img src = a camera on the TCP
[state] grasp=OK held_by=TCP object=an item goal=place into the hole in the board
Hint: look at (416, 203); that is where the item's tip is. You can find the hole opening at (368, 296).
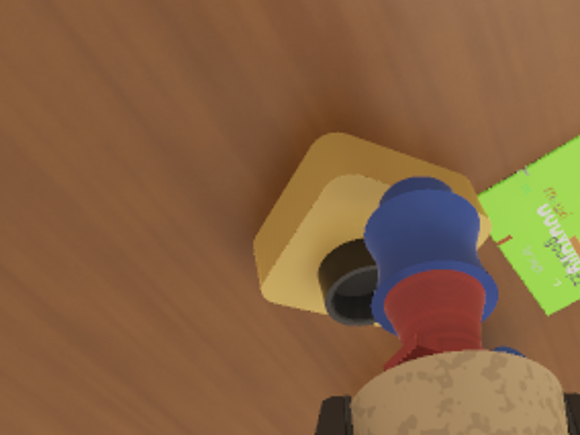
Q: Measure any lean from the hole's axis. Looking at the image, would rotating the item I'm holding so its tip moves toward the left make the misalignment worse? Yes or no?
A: No

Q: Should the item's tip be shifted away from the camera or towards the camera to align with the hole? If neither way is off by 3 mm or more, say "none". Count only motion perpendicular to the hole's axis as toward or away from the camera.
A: Away

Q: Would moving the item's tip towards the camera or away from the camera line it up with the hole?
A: Away

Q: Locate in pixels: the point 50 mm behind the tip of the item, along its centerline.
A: (455, 420)

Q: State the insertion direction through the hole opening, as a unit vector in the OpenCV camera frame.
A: [-0.19, -0.66, 0.73]

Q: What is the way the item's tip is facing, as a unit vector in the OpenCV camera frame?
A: [-0.04, -0.71, 0.70]

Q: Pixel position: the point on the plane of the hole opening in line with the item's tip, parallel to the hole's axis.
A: (415, 199)

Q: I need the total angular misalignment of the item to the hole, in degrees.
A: 9.3°
